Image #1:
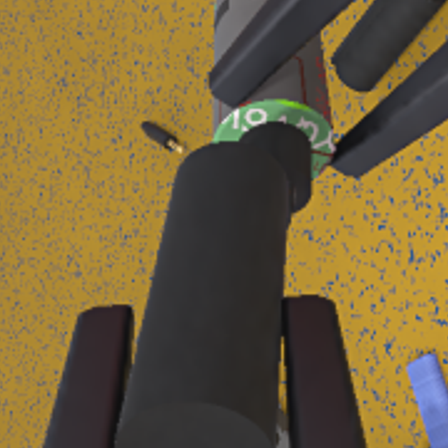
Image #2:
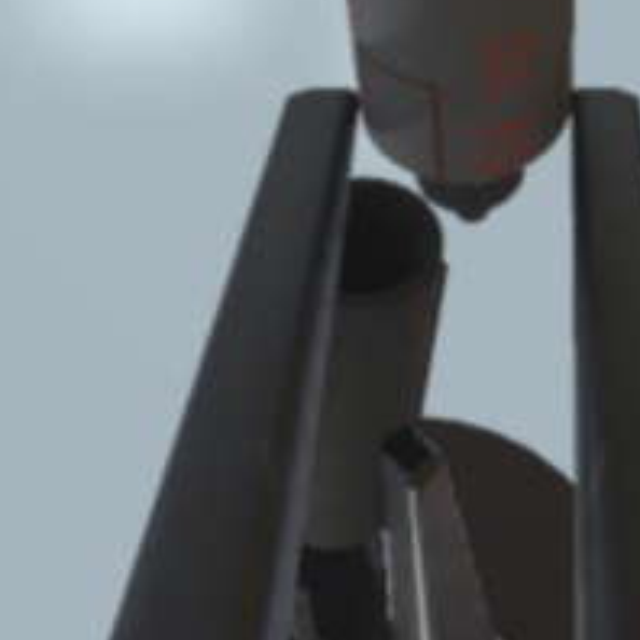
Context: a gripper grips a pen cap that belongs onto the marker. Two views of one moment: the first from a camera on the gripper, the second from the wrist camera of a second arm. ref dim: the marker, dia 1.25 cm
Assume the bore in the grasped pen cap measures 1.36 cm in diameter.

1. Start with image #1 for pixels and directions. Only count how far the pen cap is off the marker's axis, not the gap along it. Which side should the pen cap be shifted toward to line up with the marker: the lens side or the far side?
the far side
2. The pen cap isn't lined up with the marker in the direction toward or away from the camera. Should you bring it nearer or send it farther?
Farther
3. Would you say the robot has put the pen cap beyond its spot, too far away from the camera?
No
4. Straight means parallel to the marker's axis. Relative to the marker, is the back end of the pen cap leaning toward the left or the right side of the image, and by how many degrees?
Toward the left side, 5 degrees
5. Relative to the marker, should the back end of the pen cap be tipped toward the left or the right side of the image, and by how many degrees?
Toward the right side, 5 degrees
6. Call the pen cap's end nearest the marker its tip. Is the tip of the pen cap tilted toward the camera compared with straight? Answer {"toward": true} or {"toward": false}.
{"toward": false}
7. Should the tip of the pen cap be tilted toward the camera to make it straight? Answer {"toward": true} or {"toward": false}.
{"toward": true}
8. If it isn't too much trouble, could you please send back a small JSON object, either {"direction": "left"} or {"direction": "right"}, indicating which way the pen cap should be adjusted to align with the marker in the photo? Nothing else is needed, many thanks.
{"direction": "right"}
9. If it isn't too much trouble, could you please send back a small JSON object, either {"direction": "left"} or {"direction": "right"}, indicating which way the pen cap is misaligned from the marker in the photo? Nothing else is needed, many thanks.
{"direction": "left"}
